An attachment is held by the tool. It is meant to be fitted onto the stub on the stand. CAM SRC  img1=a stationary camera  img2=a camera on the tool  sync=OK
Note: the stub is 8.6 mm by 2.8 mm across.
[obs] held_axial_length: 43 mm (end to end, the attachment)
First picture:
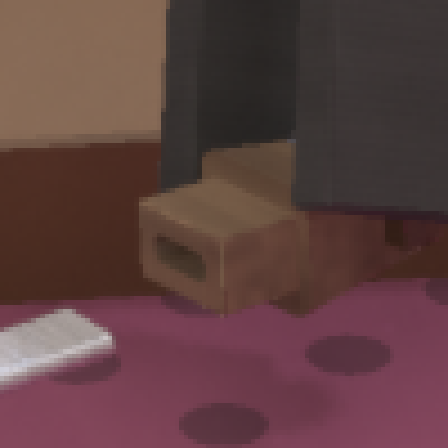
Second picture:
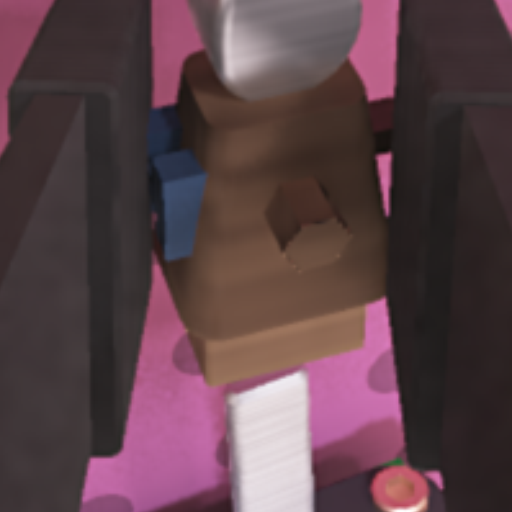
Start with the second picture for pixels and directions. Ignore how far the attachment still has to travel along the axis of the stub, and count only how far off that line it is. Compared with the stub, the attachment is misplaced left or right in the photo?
Right

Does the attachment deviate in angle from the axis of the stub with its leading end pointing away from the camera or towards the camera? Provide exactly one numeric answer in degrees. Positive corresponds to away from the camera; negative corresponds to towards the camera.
-1

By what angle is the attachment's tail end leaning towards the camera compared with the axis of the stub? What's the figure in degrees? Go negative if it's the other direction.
-1

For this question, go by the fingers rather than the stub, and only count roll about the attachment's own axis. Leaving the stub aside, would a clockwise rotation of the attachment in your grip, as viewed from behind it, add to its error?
No

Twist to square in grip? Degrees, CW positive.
+20°

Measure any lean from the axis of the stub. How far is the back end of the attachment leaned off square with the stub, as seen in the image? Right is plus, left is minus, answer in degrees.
2°

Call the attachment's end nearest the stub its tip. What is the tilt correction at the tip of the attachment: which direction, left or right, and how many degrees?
Right, 2°

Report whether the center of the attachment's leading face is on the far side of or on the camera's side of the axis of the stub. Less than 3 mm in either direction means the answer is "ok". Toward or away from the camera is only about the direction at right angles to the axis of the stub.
Camera's side

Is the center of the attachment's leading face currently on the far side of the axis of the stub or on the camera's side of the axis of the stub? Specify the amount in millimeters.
Camera's side, 4 mm

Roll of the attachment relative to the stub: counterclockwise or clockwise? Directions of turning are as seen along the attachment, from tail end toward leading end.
Clockwise
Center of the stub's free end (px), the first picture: (93, 330)
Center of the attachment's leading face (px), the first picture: (179, 258)
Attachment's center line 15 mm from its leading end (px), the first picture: (299, 219)
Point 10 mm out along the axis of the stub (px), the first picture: (173, 301)
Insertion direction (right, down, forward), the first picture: [-0.78, 0.29, -0.56]
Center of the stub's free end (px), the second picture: (265, 378)
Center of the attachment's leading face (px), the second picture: (271, 332)
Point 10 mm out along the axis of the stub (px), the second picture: (261, 307)
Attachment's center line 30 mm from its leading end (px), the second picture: (272, 66)
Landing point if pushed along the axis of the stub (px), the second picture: (275, 414)
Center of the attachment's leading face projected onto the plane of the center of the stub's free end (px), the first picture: (87, 290)
